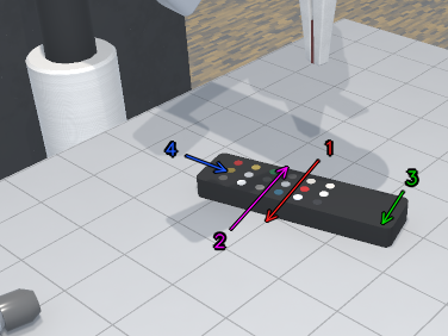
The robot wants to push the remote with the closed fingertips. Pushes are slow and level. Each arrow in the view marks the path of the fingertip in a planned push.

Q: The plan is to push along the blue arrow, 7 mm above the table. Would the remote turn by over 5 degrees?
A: No.
